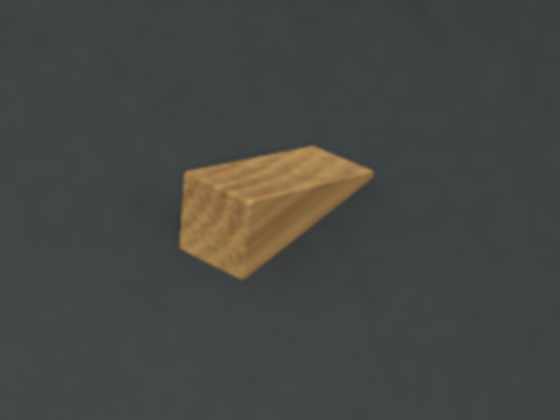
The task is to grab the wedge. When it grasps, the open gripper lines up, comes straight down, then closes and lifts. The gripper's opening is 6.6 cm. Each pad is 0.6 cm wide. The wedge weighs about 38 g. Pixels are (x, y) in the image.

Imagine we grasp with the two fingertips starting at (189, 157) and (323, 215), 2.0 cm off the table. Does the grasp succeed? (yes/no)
yes
